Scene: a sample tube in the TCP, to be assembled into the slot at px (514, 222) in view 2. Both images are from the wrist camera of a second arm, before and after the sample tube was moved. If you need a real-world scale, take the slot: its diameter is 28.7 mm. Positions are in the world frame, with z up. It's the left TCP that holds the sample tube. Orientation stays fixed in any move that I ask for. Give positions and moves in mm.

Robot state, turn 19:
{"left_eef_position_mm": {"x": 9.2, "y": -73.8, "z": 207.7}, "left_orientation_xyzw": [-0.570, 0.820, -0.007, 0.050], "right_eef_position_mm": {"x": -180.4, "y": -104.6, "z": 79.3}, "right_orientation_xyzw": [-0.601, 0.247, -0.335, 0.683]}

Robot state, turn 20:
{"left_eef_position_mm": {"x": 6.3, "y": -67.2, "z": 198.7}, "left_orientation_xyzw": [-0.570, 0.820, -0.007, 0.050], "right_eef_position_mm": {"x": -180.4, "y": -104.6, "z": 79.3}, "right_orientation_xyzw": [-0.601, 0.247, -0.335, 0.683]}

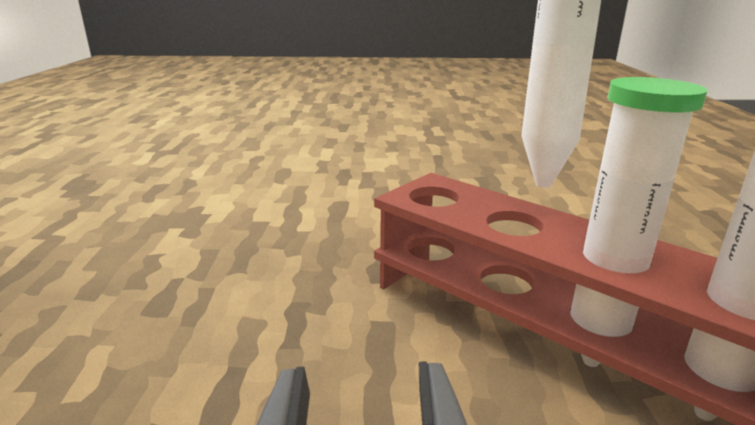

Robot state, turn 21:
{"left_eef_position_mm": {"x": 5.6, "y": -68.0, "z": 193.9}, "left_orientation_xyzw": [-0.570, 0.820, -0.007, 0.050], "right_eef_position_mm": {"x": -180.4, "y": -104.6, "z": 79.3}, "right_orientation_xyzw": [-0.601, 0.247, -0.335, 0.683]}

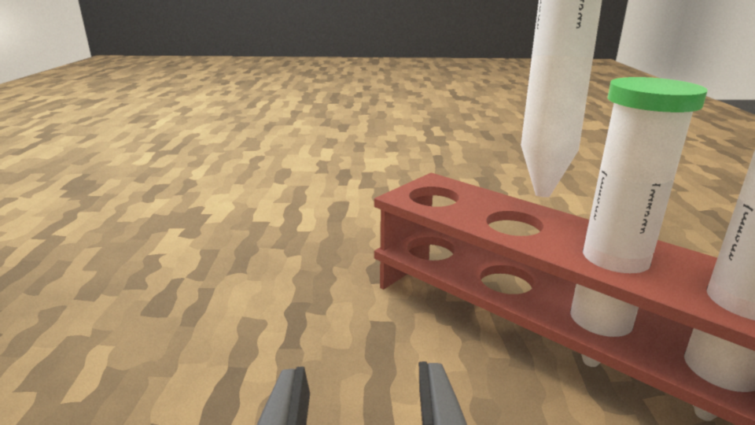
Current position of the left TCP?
{"x": 5.6, "y": -68.0, "z": 193.9}
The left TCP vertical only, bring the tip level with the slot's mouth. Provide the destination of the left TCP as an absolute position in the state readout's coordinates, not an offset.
{"x": 5.6, "y": -68.0, "z": 182.7}
